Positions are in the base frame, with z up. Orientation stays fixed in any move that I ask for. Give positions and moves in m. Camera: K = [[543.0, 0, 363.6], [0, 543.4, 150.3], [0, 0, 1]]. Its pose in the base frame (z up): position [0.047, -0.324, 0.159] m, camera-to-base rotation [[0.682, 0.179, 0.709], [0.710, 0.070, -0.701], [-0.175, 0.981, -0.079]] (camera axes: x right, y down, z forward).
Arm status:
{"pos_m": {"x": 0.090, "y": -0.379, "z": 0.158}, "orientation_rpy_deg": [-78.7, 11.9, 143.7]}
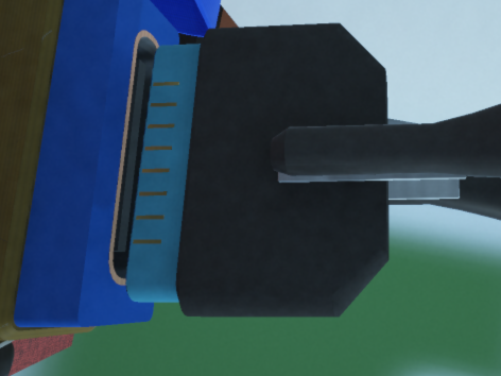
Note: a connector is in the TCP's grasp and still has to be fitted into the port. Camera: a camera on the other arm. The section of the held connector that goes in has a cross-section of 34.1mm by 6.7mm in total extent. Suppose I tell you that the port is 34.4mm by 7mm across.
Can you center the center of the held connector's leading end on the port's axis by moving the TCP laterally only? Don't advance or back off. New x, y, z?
{"x": 0.093, "y": -0.382, "z": 0.156}
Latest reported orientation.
[-78.7, 11.9, 143.7]
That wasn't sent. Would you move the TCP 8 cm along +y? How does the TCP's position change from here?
{"x": 0.000, "y": 0.080, "z": 0.000}
